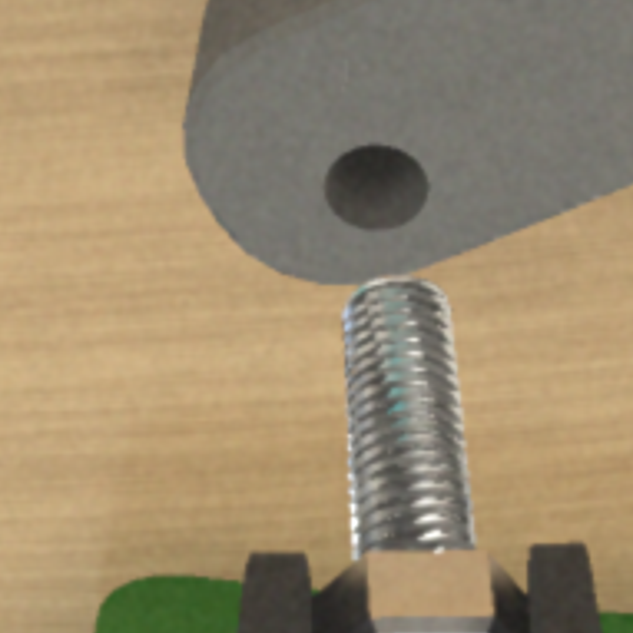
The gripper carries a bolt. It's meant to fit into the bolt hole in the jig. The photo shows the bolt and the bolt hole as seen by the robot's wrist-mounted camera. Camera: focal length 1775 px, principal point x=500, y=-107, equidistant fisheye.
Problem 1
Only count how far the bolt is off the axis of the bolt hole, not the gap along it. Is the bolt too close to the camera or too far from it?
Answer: Too close

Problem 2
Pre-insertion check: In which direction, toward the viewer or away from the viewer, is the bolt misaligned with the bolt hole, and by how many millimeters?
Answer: Toward the viewer, 4.4 mm

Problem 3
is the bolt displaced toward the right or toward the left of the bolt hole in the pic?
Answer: toward the right

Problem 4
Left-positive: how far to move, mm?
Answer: 1.5 mm

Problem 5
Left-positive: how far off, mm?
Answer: -1.5 mm

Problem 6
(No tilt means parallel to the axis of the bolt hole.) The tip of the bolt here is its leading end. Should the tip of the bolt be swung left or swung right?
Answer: It should be swung right.

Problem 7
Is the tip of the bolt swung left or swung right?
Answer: It's swung left.

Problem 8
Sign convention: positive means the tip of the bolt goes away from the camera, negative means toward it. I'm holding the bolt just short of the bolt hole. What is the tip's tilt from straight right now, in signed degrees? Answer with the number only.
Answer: -12

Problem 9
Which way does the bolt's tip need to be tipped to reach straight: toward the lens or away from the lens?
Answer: Away from the lens, by 12°.

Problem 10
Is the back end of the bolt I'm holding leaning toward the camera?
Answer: No.
